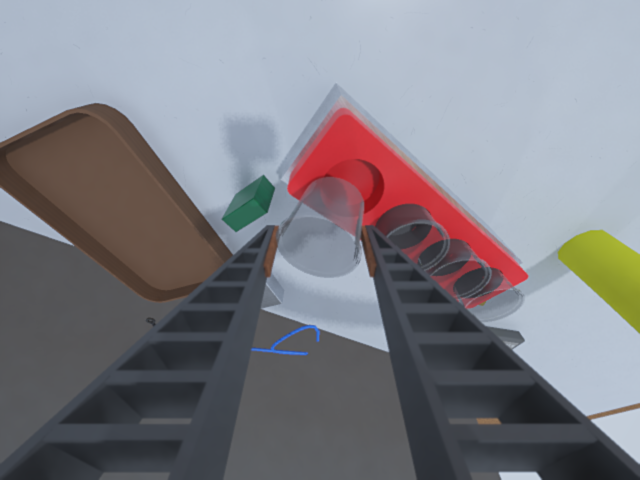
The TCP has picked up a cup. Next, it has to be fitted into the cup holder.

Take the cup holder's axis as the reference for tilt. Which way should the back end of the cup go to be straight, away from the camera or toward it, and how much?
Toward the camera, 3 degrees.
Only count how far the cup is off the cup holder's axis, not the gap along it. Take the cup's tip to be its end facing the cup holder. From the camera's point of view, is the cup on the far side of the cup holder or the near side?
The far side
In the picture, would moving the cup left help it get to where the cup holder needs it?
No
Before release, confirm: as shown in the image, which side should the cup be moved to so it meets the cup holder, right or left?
Right
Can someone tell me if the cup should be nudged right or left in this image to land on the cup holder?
It should be nudged right.
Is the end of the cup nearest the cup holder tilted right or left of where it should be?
right
